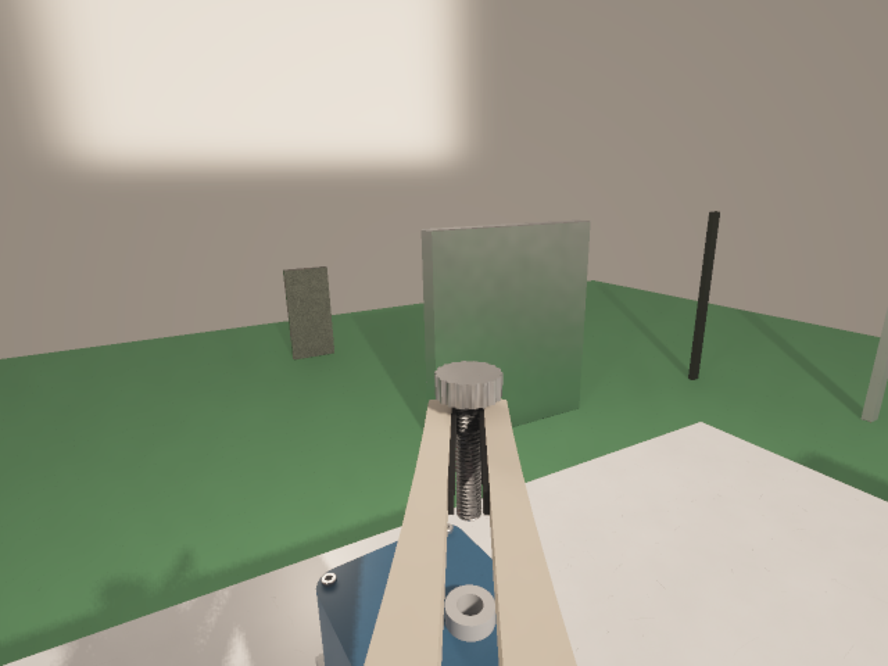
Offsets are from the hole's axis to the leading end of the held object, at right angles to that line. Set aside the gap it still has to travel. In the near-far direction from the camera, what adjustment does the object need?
Move it nearer the camera.
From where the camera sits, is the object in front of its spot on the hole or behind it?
behind
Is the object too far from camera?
Yes
